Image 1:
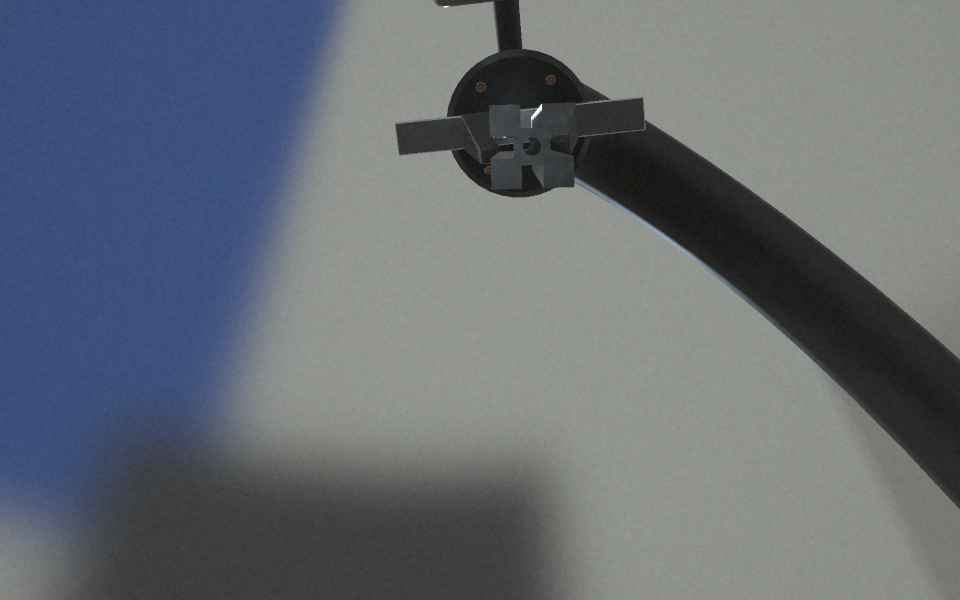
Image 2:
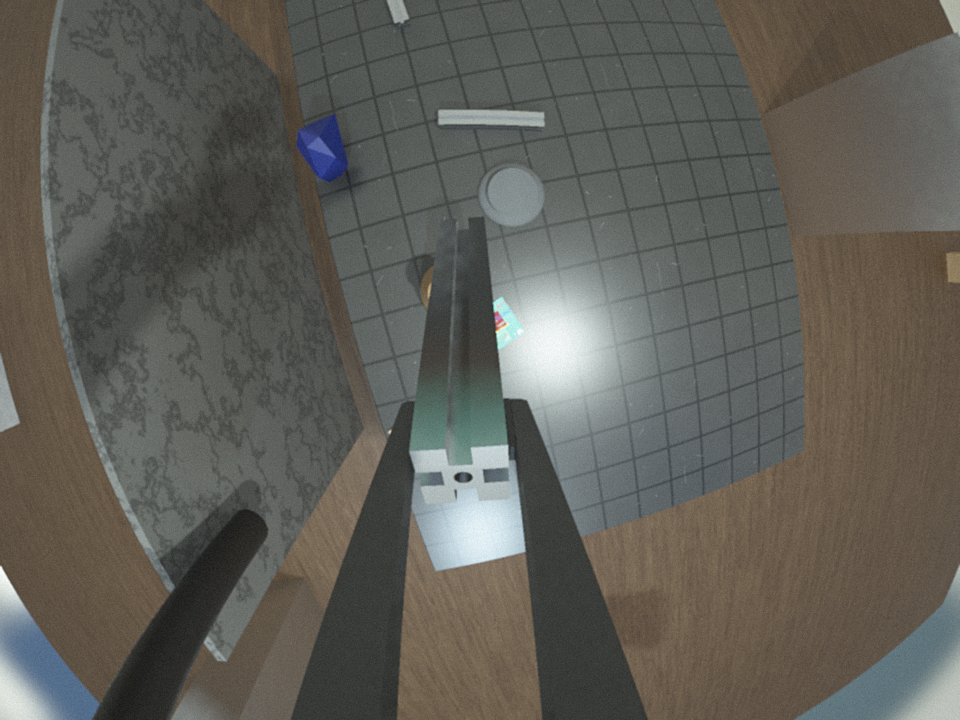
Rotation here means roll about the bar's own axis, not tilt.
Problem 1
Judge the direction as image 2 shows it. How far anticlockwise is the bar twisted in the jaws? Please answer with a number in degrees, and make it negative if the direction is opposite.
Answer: +4

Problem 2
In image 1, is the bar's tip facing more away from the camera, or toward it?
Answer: Toward

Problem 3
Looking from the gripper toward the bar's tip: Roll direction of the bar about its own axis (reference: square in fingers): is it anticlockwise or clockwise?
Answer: Anticlockwise
